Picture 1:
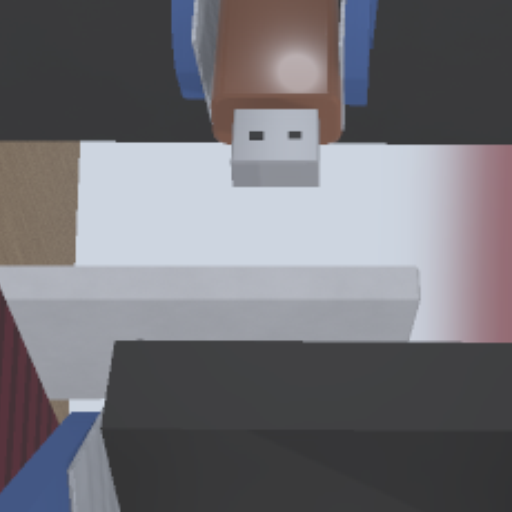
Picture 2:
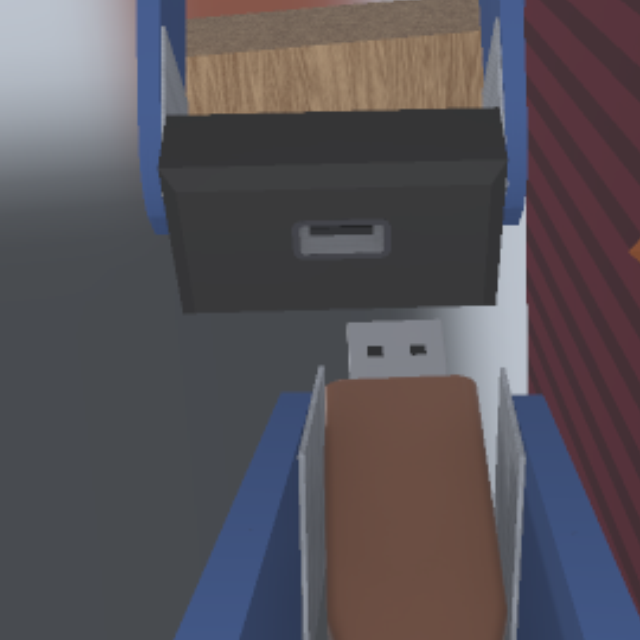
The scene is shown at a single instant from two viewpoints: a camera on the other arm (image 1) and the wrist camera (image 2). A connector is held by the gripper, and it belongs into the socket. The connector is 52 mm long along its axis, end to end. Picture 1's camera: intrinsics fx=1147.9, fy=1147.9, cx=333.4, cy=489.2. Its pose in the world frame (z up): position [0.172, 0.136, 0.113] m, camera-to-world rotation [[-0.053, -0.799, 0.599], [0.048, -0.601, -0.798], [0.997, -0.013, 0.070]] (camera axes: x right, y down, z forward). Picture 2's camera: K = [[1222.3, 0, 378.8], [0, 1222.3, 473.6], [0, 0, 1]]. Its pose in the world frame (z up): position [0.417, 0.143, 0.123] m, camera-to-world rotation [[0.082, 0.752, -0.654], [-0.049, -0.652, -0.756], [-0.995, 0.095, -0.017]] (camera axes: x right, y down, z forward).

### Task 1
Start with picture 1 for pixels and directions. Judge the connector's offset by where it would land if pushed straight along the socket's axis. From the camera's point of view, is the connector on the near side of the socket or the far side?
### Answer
The near side.

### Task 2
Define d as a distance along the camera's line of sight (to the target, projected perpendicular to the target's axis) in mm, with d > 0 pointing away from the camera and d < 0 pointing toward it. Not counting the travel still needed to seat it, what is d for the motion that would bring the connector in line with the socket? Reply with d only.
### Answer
9
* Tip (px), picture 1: [275, 175]
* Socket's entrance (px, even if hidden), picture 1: [323, 392]
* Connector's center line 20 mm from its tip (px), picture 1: [277, 89]
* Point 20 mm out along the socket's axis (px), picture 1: [324, 284]
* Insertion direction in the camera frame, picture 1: [0.00, 0.80, -0.60]
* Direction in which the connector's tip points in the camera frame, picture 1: [0.01, 0.80, -0.60]
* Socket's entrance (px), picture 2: [341, 239]
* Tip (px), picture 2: [394, 332]
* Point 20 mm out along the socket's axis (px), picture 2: [343, 329]
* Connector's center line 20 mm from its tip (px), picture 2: [403, 448]
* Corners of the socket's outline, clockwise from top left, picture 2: [298, 226], [384, 224], [384, 252], [300, 254]
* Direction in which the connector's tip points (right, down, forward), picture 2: [-0.04, -0.75, 0.65]
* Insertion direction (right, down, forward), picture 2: [-0.03, -0.76, 0.65]
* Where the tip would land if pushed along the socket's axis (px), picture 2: [386, 185]
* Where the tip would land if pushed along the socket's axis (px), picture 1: [267, 339]

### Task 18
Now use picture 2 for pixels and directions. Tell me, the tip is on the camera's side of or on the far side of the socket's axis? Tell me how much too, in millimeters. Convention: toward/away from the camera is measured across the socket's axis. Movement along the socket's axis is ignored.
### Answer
9 mm to the camera's side

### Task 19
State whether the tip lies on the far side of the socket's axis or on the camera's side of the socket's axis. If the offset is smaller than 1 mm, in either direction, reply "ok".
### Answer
Camera's side
